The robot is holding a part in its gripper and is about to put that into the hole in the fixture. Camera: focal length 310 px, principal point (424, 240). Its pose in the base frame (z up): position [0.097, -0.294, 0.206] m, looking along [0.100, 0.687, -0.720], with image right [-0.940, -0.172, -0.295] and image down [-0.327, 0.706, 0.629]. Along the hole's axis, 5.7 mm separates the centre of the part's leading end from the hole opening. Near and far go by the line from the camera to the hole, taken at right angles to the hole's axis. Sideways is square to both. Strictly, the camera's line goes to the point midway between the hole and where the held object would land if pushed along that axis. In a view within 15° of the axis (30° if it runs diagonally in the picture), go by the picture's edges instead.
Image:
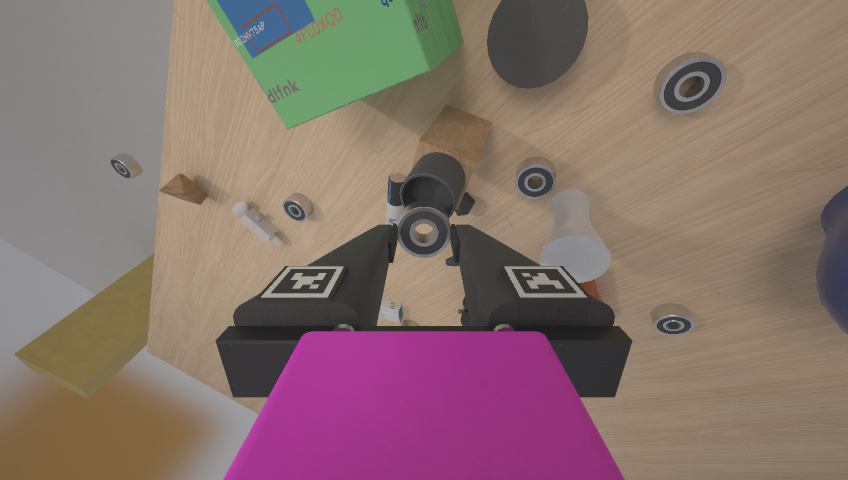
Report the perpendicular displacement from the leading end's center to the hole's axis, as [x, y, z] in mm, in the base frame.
[2.2, -11.1, 0.0]
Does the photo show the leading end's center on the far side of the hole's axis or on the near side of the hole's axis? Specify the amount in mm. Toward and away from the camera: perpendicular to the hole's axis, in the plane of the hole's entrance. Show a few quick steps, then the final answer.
Leading end at (424, 224), hole at (427, 200)
Gap along the axis ≈ 5.7 mm
Pushed straight in, it lands at (427, 218)
Its miss has a component of 16.1 px to the far side
Scale that way ≈ 1.54 px/mm
Offset = 16.1 / 1.54 = 10.5 mm
Final answer: 10.5 mm to the far side
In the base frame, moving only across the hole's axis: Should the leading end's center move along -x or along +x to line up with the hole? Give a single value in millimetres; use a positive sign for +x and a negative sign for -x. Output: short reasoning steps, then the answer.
Move right ≈ -4.3 mm, along [-0.98, 0.19, 0.00]
Move to the far side ≈ -10.4 mm, along [0.19, 0.98, 0.00]
x: -4.3 × -0.98 + -10.4 × 0.19 = 2.2 mm
Final answer: +2.2
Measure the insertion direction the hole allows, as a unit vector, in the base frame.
[0.00, 0.00, -1.00]
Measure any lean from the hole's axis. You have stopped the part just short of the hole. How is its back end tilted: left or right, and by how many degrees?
Right, 8°
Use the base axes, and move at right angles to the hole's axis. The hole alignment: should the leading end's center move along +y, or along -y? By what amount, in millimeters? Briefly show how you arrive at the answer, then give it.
Move right ≈ -4.3 mm, along [-0.98, 0.19, 0.00]
Move to the far side ≈ -10.4 mm, along [0.19, 0.98, 0.00]
y: -4.3 × 0.19 + -10.4 × 0.98 = -11.0 mm
Final answer: 11.0 mm -y
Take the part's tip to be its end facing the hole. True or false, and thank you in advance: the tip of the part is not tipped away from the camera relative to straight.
False
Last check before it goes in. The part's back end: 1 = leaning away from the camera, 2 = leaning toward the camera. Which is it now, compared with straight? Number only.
2
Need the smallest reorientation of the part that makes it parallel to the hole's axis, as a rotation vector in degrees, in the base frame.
[-22, 13, 0]
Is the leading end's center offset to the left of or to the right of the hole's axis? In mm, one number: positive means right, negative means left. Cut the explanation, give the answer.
+4.3
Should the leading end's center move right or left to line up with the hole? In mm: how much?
4.3 mm left
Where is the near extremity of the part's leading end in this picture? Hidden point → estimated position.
(434, 202)
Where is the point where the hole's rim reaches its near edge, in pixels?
(437, 180)
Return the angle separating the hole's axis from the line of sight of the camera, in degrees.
37
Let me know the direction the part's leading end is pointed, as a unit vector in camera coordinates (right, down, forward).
[0.00, -0.37, 0.93]
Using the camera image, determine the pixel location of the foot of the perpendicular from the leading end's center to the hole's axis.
(423, 206)
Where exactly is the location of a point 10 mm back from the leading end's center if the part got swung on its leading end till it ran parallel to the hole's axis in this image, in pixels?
(417, 237)
